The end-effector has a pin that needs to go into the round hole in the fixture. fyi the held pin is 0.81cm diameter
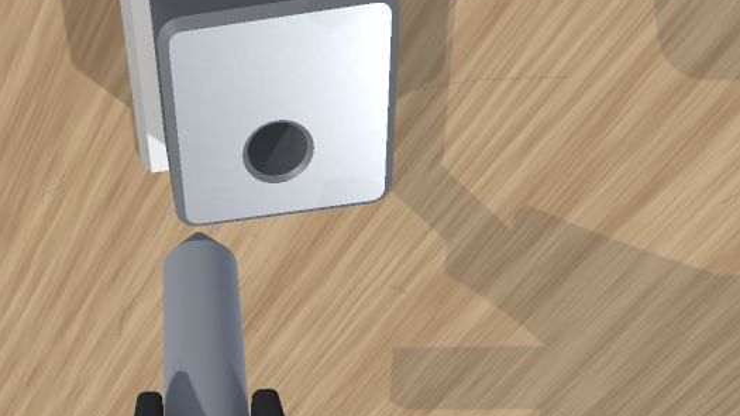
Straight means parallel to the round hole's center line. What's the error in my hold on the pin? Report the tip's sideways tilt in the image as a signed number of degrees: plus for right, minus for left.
5.7°

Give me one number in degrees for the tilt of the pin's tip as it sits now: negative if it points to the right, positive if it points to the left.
-5.7°

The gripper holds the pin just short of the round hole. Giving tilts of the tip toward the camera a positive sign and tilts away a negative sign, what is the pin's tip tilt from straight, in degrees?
+7.4°

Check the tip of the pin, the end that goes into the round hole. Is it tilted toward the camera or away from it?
Toward the camera

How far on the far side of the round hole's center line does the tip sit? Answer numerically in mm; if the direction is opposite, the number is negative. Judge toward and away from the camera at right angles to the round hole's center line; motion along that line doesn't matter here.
-11.1

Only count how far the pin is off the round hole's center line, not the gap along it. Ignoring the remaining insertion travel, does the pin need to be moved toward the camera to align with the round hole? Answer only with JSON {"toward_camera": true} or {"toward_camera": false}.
{"toward_camera": false}
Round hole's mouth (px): (278, 152)
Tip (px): (198, 237)
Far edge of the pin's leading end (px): (200, 242)
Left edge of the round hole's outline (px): (248, 160)
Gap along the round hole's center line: 31.3 mm
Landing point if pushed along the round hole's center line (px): (175, 105)
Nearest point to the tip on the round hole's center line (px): (320, 287)
